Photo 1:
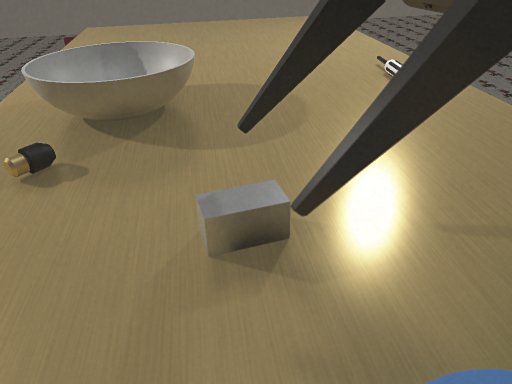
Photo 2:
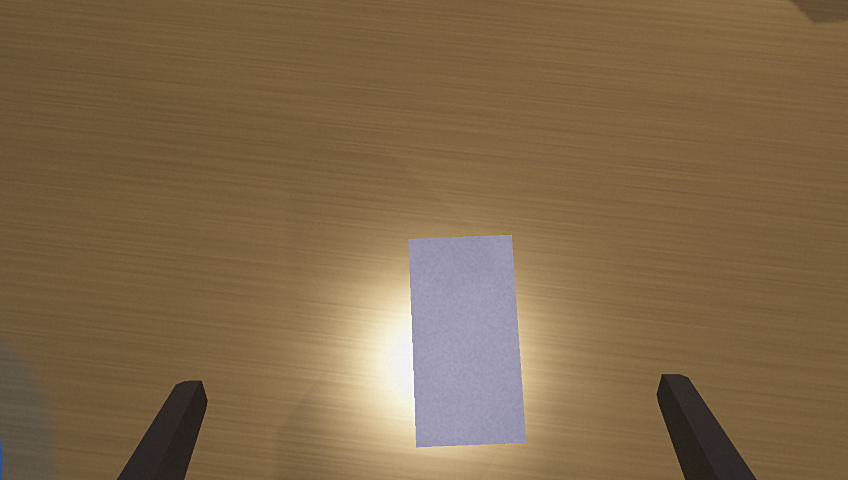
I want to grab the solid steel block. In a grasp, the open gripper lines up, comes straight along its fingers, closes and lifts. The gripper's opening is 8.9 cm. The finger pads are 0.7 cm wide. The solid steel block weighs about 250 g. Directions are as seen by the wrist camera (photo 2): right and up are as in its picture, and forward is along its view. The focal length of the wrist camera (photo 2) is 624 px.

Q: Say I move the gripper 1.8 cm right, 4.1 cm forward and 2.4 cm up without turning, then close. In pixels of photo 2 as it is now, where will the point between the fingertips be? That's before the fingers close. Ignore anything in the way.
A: (499, 260)

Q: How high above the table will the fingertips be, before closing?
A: 1.5 cm

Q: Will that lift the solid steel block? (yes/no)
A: yes

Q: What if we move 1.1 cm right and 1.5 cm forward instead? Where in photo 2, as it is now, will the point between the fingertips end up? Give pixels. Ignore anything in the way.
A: (482, 371)

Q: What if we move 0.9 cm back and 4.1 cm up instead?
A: (431, 174)

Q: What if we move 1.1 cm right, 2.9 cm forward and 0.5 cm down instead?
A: (476, 380)

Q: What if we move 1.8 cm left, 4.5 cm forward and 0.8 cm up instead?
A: (360, 318)

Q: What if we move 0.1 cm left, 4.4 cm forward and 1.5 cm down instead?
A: (424, 403)
